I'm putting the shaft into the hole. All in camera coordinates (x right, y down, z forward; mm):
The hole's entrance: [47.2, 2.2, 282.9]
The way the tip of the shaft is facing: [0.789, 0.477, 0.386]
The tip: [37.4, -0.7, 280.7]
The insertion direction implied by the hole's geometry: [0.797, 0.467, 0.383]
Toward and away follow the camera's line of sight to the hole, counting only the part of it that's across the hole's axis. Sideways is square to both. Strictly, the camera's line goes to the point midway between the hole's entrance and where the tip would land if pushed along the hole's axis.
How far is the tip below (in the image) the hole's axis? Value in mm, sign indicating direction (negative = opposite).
3

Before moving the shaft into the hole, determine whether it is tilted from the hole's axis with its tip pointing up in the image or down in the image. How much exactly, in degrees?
Down, 1°

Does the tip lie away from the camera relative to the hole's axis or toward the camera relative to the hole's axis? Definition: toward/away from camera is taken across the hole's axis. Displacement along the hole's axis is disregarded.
Away
